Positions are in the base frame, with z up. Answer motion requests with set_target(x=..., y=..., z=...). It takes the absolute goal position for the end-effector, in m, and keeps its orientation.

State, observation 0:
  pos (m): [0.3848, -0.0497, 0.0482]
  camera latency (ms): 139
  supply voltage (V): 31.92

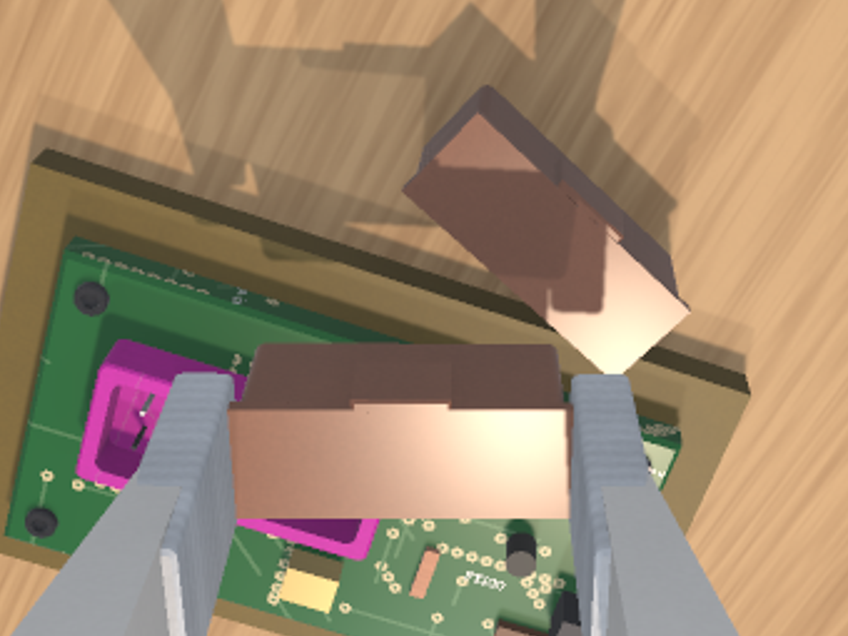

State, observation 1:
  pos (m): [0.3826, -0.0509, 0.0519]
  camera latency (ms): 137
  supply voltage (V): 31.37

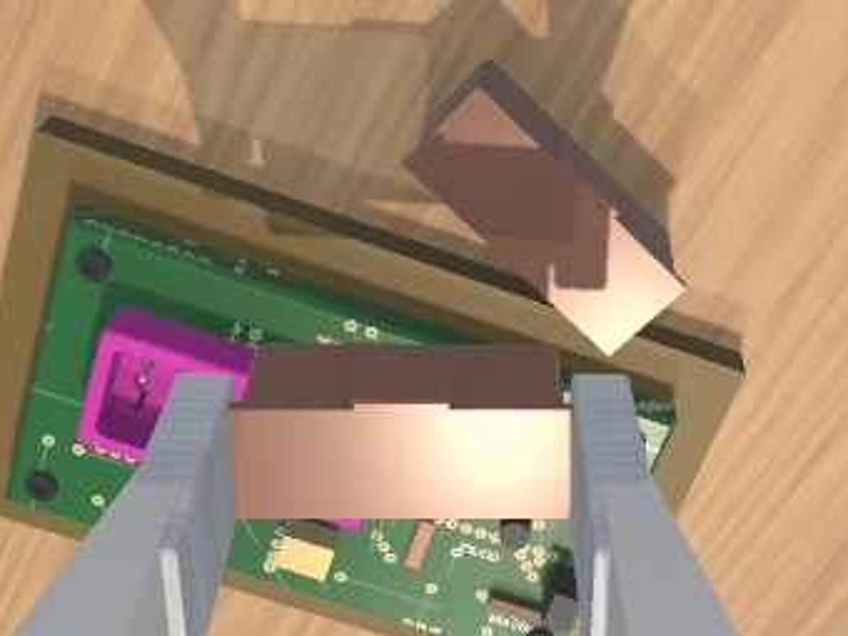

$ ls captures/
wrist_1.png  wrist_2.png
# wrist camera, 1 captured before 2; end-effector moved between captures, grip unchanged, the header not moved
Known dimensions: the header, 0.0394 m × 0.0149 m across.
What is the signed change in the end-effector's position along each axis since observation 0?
[-0.0022, -0.0012, 0.0037]
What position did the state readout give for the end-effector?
[0.3826, -0.0509, 0.0519]
